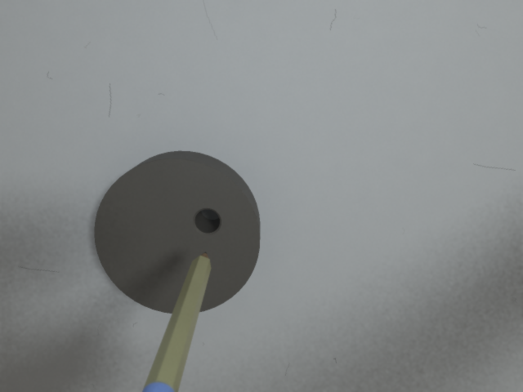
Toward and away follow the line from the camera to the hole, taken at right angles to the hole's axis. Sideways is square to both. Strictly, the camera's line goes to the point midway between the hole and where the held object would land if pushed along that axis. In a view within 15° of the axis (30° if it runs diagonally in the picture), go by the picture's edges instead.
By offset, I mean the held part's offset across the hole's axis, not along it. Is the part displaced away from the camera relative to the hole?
Yes
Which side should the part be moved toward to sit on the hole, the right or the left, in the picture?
left
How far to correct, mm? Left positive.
5.2 mm
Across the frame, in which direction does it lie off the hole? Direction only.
right
